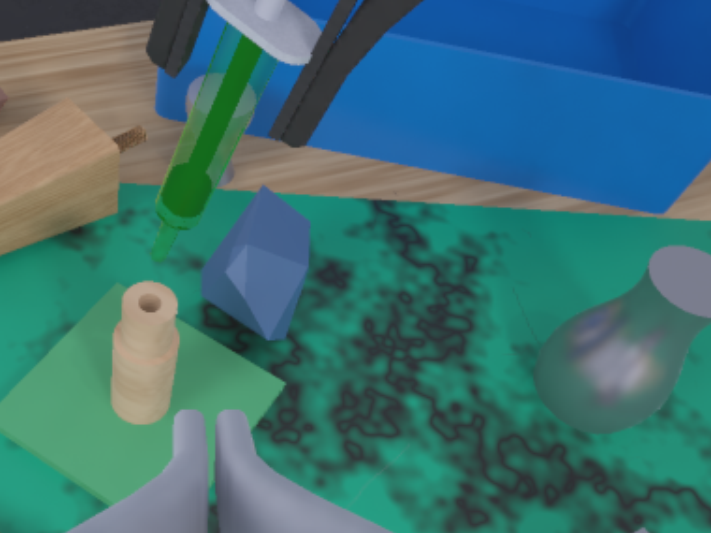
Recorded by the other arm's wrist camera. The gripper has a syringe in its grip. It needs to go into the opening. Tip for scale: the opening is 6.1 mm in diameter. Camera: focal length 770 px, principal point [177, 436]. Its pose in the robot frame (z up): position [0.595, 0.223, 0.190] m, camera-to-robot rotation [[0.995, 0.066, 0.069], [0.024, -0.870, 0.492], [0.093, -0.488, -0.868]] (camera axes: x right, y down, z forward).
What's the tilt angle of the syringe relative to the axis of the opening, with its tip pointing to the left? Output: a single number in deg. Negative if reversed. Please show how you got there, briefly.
Tip at [157, 255]
50 mm back along its center line: [229, 94]
If it were straight, that would be at [177, 68]
The difference has a component of 54.5 px to the right
At about 5.42 px/mm, that's 54.5 / 5.42 = 10.1 mm
Its upper end leans asin(10.1 / 50) = 12° that way, so its tip points to the left
So: 12
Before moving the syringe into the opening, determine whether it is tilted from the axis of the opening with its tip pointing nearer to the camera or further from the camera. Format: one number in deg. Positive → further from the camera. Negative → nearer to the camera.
4
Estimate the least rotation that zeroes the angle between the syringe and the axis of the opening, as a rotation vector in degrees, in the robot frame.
[-5, -11, 0]
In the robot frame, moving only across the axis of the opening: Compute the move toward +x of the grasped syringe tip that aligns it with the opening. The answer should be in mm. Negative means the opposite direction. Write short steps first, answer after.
Move to the right ≈ -0.8 mm, along [1.00, -0.04, 0.00]
Move further from the camera ≈ -1.9 mm, along [0.04, 1.00, 0.00]
x: -0.8 × 1.0 + -1.9 × 0.04 = -0.9 mm
So: -0.9
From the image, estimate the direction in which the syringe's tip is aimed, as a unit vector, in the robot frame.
[-0.20, 0.08, -0.98]
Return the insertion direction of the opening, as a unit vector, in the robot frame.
[0.00, 0.00, -1.00]
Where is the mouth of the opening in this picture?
[149, 303]
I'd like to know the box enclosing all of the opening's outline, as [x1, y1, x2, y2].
[138, 293, 161, 312]
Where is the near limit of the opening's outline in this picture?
[148, 312]
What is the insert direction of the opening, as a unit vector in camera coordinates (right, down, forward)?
[-0.09, 0.49, 0.87]
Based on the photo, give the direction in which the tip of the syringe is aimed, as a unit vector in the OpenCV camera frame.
[-0.29, 0.39, 0.88]
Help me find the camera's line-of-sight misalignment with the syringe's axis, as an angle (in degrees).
40
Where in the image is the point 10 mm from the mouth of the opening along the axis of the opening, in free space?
[152, 277]
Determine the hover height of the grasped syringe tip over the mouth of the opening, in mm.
15.5
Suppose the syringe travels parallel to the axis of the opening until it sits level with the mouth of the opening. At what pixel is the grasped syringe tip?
[153, 297]
